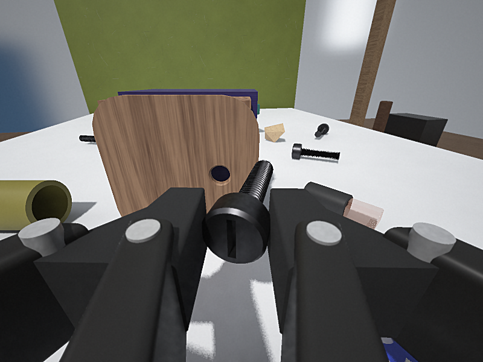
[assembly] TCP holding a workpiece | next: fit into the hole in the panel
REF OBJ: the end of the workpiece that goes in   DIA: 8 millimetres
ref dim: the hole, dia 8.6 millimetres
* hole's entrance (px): (220, 175)
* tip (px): (263, 169)
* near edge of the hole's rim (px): (220, 166)
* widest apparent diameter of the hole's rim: 20 px
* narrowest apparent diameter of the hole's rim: 18 px
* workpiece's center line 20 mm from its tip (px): (253, 192)
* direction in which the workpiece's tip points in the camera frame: [0.27, -0.42, 0.87]
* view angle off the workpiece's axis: 23 degrees
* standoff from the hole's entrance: 5 mm
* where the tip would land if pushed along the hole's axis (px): (262, 164)
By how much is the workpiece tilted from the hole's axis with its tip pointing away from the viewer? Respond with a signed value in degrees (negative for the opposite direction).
0
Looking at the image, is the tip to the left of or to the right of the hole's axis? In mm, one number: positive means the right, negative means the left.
18
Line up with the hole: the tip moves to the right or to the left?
left
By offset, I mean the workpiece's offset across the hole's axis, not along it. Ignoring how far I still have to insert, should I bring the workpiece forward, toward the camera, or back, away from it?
I should bring it back.
